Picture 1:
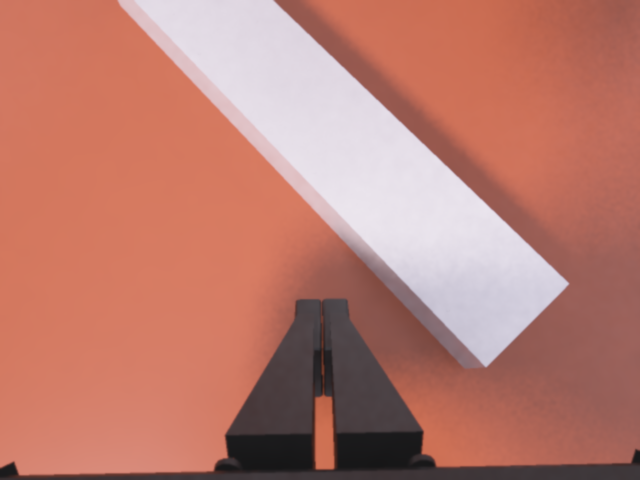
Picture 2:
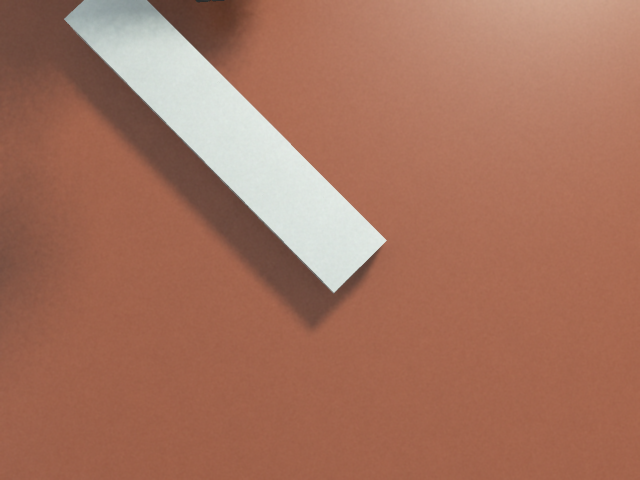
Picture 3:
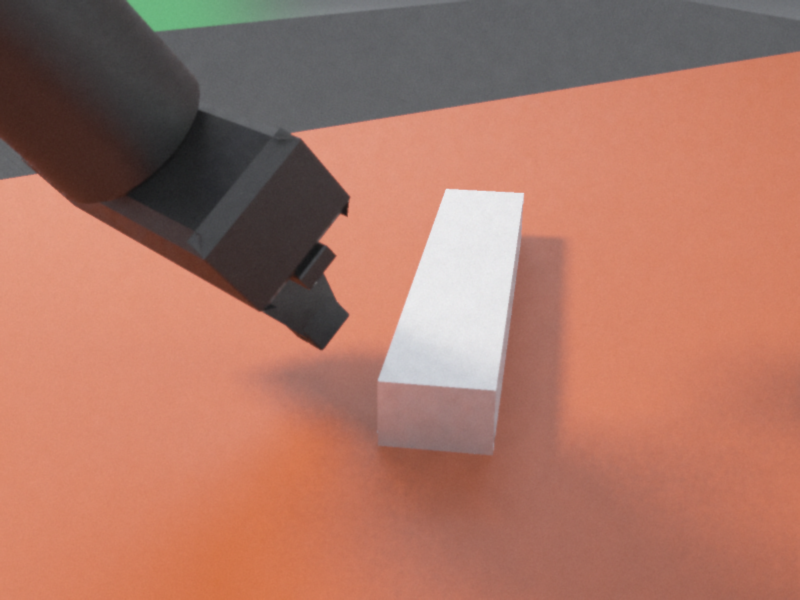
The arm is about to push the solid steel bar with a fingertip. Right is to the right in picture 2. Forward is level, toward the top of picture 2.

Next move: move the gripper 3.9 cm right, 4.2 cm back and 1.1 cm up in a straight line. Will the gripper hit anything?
No
